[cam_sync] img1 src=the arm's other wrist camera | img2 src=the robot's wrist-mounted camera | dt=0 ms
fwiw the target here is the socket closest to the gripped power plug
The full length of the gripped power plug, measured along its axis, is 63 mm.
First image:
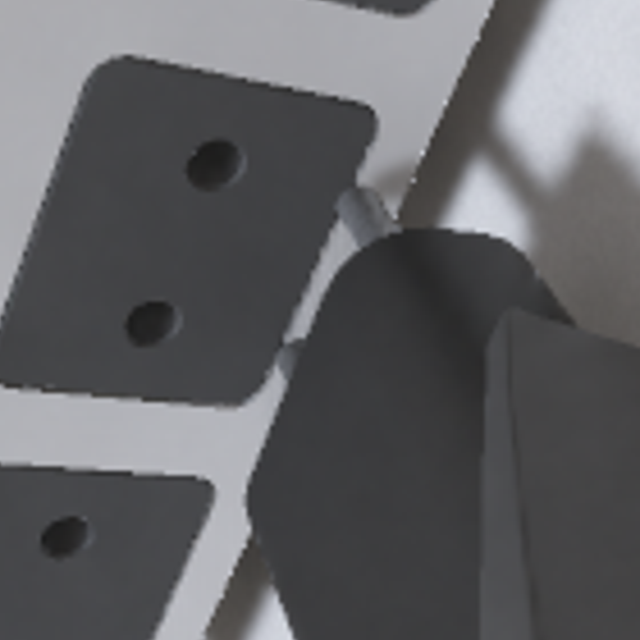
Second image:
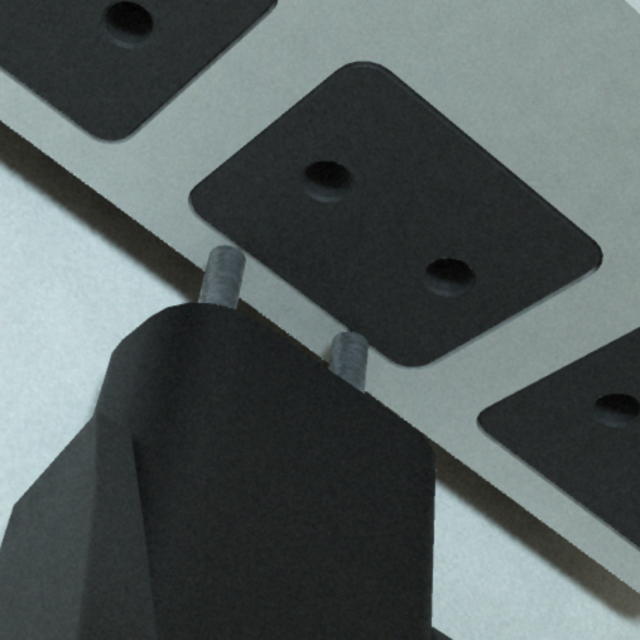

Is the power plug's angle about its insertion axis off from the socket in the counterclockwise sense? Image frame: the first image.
Yes.
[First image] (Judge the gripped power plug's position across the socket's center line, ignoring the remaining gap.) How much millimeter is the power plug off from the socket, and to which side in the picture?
11 mm to the right
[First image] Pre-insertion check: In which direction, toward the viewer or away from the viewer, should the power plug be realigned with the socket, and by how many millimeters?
Toward the viewer, 11 mm
